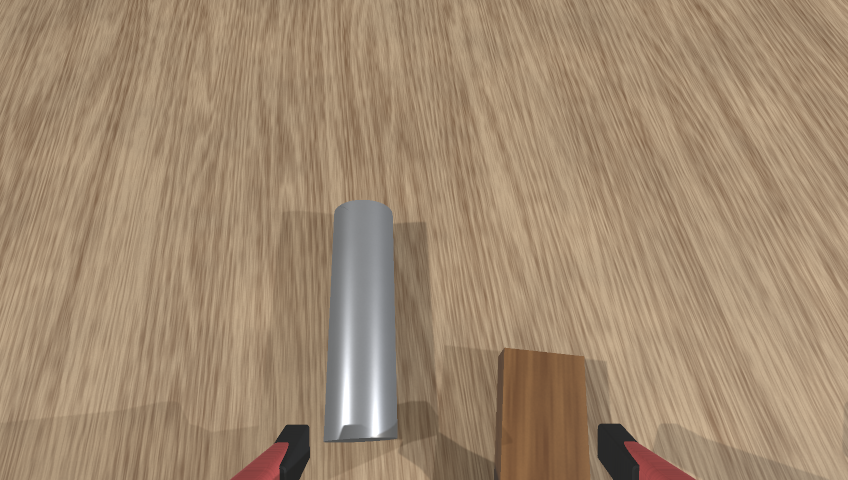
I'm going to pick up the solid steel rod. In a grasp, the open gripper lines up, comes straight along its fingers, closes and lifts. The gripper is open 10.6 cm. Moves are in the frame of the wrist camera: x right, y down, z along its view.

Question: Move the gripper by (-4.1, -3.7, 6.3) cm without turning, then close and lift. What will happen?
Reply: It's held firmly, and lifts cleanly.

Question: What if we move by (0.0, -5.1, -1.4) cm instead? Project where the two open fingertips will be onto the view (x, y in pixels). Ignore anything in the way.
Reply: (299, 309) and (612, 308)

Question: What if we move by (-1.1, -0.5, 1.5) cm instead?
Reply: (293, 412) and (555, 411)
